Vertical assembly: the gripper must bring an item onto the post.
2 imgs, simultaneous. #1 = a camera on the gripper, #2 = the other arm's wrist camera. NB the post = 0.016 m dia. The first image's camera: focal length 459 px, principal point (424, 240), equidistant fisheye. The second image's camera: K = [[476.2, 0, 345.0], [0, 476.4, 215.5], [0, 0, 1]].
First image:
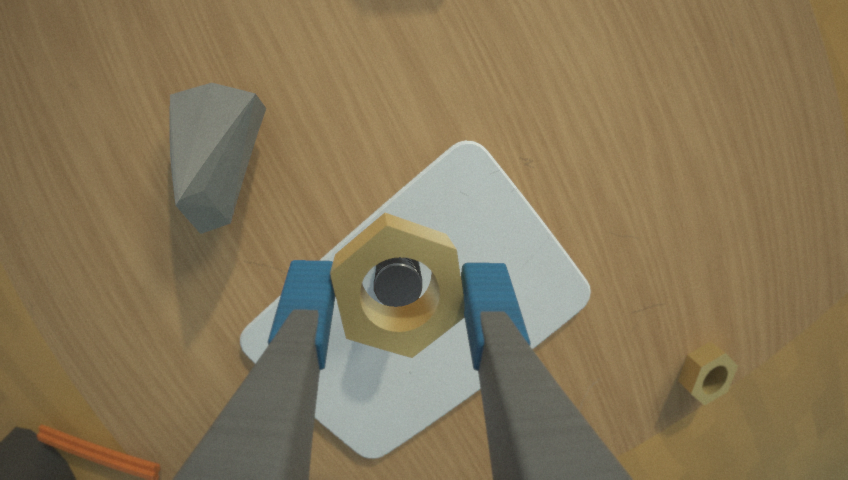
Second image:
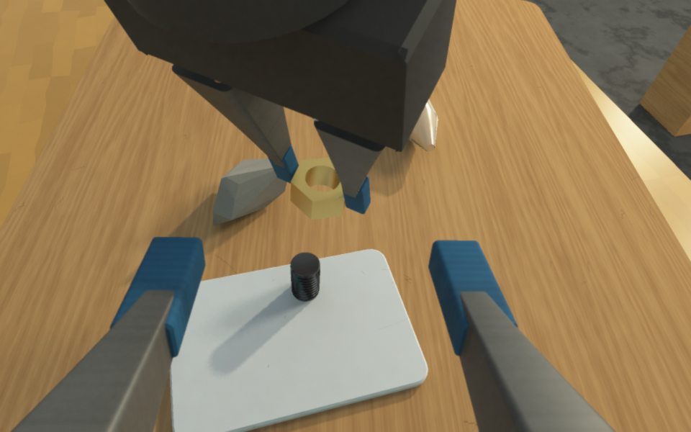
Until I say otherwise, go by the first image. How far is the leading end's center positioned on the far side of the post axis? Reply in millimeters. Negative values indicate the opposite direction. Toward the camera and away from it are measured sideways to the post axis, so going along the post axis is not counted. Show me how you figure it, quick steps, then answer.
The first image: leading end at (396, 274), post at (398, 287)
The second image: leading end at (320, 197), post at (305, 263)
Let g be the gap along the axis, d the offset away from the first image's camera, and s the offset to the right in the first image
s ≈ -0.5 mm
In the first image it looks -3.0 mm out along the axis: 0.35 g + 0.94 d = -3.0
In the second image it looks 31.8 mm out along the axis: 0.55 g - 0.73 d - 0.4 s = 31.8
Solving: g = 35.6 mm, d = -16.5 mm
=> -16.5
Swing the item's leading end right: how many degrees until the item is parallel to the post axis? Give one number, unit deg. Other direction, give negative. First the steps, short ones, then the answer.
Leading end at (396, 274)
10 mm back along its center line: (398, 289)
If it were straight, that would be at (396, 289)
The difference has a component of 2.6 px right
At about 4.77 px/mm, that's 2.6 / 4.77 = 0.5 mm
Its rear end leans asin(0.5 / 10) = 3° that way, so its leading end points left
=> 3
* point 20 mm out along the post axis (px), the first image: (398, 312)
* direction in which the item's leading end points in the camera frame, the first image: [-0.11, -0.25, 0.96]
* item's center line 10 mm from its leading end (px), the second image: (322, 183)
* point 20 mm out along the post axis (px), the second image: (305, 240)
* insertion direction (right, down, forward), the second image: [-0.06, 0.63, 0.77]
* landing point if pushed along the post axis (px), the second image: (319, 241)
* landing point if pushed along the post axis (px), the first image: (396, 237)
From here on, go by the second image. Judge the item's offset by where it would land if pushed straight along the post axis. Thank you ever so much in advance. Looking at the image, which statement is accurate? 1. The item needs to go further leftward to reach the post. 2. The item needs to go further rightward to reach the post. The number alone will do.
1
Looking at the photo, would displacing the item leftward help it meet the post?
Yes
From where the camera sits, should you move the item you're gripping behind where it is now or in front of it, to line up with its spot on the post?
In front
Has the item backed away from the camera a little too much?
Yes
